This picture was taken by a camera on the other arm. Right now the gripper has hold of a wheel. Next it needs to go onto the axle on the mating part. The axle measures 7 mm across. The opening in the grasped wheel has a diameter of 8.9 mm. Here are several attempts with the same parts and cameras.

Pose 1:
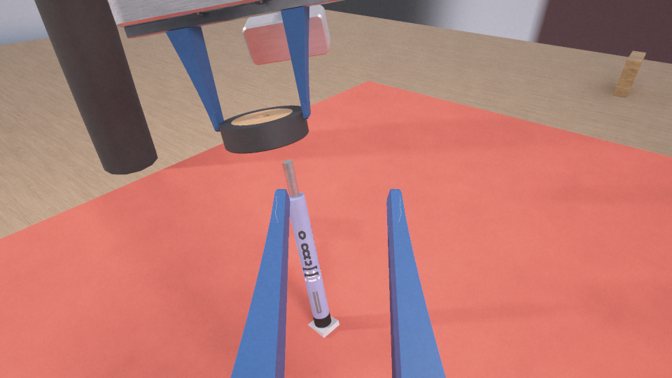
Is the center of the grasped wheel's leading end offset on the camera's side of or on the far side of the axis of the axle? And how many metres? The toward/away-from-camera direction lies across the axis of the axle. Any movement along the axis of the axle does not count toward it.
Camera's side, 0.0057 m

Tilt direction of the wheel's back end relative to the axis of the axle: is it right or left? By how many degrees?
0.0°
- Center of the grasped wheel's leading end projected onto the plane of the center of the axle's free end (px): (274, 167)
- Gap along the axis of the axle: 0.0183 m

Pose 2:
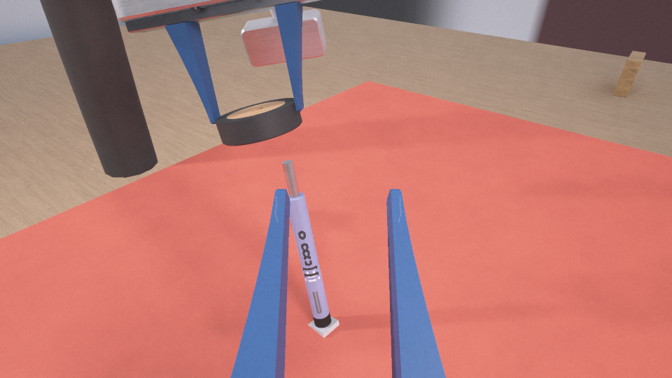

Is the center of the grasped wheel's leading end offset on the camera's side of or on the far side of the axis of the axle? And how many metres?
Far side, 0.0043 m

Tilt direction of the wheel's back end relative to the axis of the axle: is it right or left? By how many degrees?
Left, 3.4°
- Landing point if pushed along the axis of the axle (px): (270, 163)
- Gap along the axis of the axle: 0.0213 m

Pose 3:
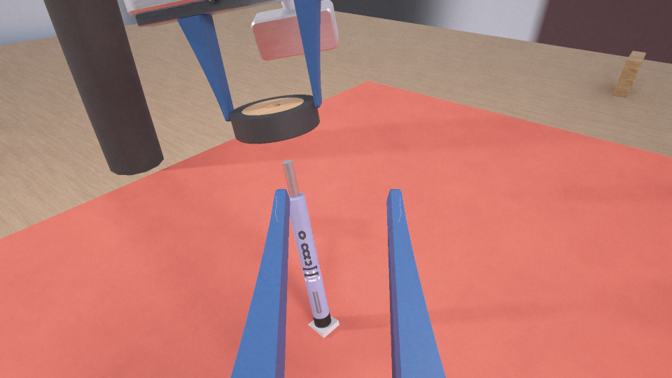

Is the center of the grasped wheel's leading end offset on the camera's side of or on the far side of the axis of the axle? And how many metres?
Camera's side, 0.0067 m

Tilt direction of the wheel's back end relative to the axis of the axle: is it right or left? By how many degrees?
Right, 0.3°
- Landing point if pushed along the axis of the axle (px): (286, 165)
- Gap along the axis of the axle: 0.0235 m

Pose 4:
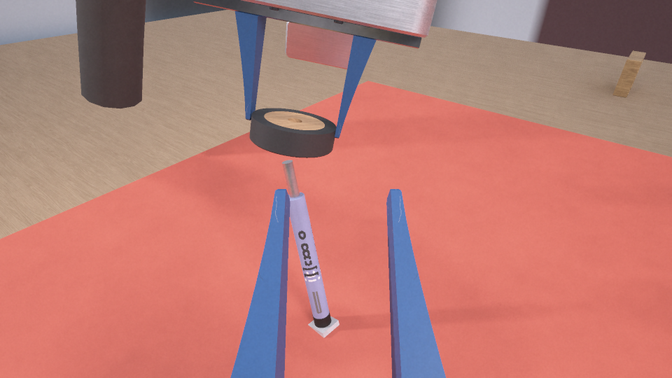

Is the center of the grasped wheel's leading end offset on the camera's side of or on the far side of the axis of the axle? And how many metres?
Camera's side, 0.0053 m

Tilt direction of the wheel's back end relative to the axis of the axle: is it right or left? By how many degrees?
Right, 19.2°
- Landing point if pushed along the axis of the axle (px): (295, 162)
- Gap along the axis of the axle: 0.0132 m

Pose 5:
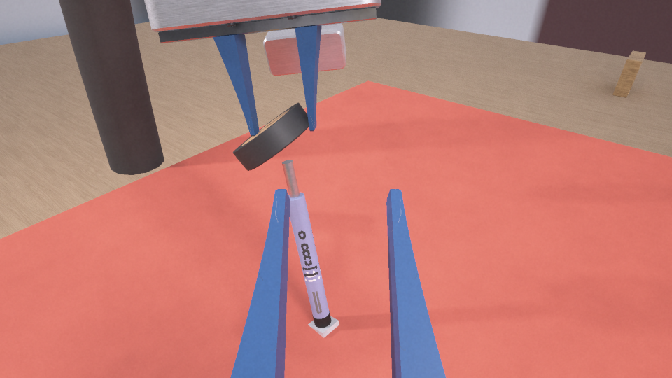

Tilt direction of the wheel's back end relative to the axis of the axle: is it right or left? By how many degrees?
Left, 25.1°
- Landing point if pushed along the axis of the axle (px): (283, 162)
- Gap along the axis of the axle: 0.0113 m

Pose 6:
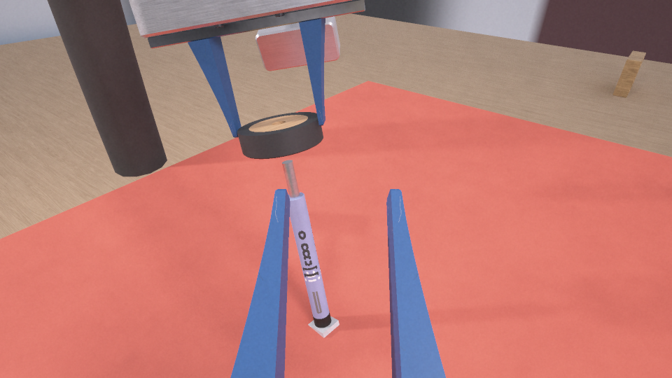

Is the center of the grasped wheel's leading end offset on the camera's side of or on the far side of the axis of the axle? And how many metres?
0.0000 m

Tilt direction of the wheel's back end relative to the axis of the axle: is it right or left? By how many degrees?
0.0°
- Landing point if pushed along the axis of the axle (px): (287, 161)
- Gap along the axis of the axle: 0.0113 m

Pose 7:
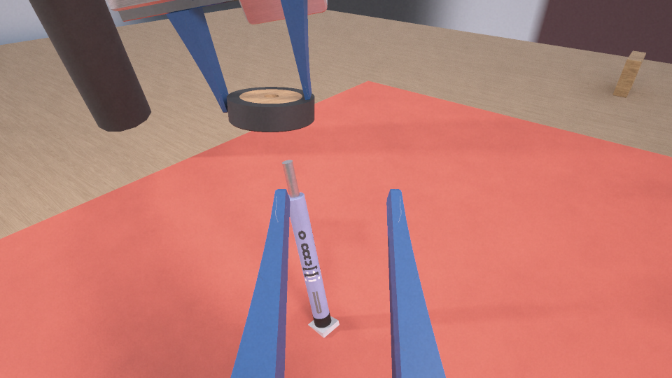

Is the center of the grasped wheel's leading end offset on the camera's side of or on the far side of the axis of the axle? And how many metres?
Camera's side, 0.0020 m

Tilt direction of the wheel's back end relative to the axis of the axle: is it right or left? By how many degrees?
Right, 10.0°
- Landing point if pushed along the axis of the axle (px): (282, 163)
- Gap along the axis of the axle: 0.0289 m

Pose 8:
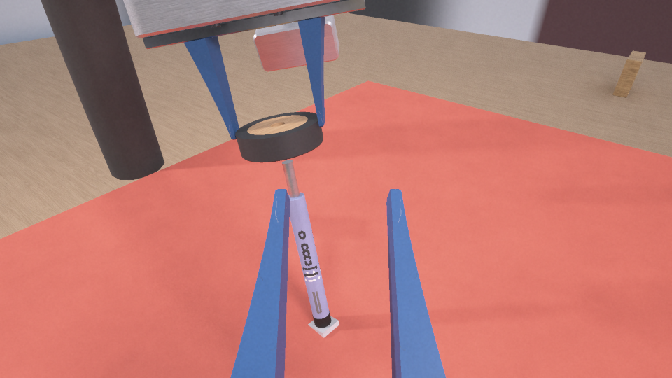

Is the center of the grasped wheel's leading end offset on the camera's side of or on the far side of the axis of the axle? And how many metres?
Camera's side, 0.0053 m

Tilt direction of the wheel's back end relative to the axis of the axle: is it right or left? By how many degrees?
Left, 0.6°
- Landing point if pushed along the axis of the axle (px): (286, 164)
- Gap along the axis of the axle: 0.0118 m
